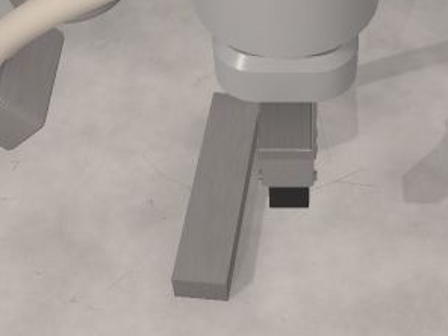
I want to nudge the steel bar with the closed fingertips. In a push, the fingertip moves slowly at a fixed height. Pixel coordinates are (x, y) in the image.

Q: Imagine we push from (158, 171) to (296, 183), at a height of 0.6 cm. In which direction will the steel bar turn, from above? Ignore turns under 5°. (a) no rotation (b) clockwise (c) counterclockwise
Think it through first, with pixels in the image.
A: In the image, it goes mostly right.
The center of mass is at (220, 189).
The push's line passes above the center of mass.
Pushing right, above the center of mass, turns it clockwise.
Answer: b
